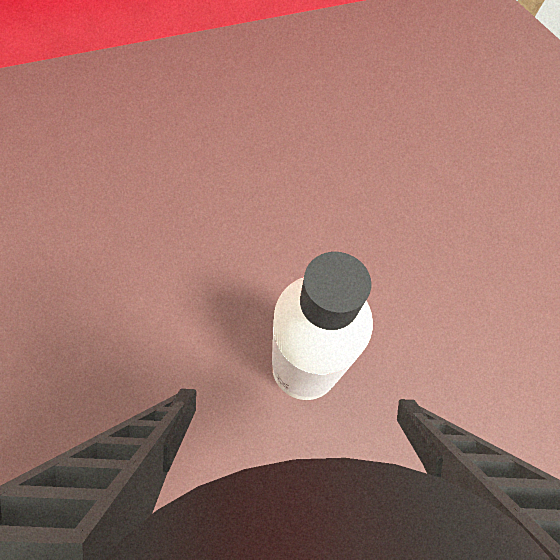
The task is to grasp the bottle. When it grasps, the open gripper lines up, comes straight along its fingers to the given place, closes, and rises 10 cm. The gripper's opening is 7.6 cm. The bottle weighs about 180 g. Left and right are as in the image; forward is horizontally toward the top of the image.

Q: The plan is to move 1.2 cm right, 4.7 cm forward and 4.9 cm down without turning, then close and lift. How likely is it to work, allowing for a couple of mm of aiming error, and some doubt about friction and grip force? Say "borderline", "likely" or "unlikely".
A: likely

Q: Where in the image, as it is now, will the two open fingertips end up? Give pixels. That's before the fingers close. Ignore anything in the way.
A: [241, 324] and [378, 331]
